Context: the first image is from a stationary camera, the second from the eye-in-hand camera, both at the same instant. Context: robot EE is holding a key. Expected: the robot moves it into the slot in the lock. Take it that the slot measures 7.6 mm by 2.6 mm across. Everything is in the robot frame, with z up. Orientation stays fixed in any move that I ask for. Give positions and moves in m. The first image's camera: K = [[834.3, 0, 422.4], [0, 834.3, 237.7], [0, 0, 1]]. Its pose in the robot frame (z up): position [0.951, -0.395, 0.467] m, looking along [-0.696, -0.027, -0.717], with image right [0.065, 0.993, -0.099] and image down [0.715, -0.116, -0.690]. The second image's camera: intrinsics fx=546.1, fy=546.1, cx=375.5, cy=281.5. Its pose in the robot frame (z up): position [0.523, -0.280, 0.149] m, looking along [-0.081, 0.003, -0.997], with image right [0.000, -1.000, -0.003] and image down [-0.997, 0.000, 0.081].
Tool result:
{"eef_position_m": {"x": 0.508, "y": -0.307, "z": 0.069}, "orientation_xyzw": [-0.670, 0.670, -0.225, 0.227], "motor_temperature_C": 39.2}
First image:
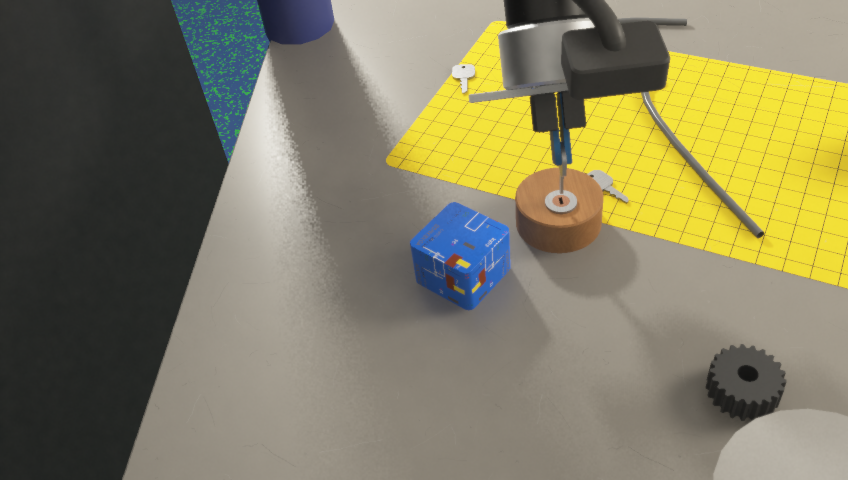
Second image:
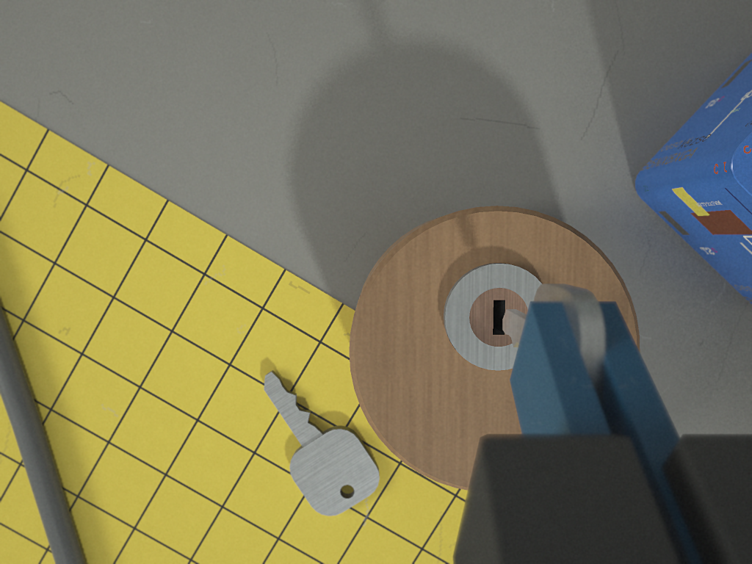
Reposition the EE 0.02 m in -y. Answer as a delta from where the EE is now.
{"x": 0.000, "y": -0.020, "z": 0.000}
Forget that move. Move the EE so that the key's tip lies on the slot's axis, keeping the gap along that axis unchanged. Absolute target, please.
{"x": 0.508, "y": -0.307, "z": 0.069}
